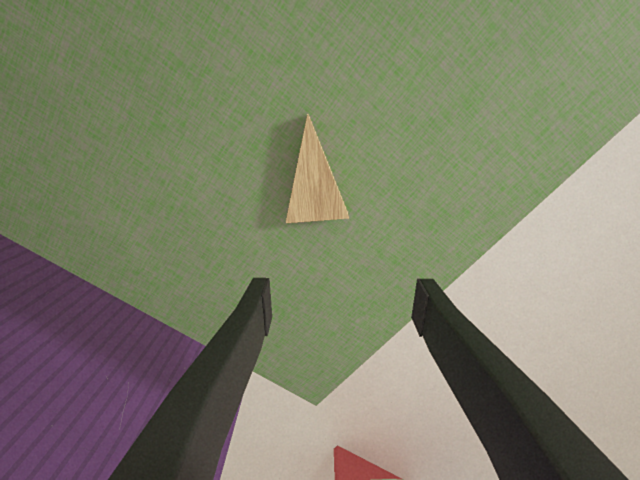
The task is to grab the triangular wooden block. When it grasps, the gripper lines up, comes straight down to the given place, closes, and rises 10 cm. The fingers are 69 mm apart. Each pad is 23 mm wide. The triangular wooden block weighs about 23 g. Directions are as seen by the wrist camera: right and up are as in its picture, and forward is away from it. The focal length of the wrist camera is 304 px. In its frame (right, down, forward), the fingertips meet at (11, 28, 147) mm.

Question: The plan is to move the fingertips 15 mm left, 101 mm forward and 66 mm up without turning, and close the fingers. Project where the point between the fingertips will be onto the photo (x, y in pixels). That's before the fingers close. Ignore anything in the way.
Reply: (315, 194)

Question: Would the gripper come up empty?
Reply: Yes.
